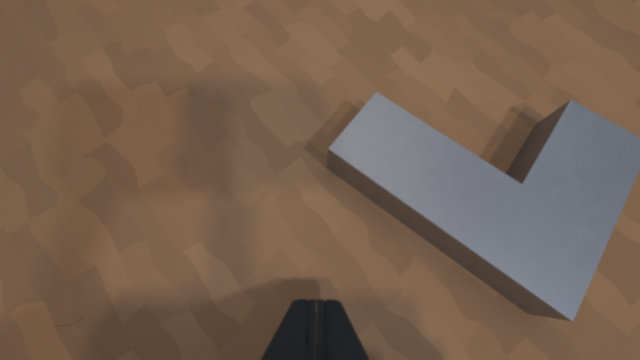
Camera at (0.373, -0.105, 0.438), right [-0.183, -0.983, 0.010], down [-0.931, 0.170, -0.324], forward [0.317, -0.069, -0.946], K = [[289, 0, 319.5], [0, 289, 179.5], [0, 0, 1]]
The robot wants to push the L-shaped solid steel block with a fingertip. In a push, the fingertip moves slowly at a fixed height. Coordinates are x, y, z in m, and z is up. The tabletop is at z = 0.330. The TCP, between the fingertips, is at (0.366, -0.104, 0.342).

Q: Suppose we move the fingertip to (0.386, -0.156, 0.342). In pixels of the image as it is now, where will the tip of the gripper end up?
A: (456, 209)

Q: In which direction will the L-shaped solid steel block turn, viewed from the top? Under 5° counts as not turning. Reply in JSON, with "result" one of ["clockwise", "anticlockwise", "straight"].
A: {"result": "straight"}

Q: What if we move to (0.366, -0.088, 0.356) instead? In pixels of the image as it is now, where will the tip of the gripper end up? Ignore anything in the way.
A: (256, 320)
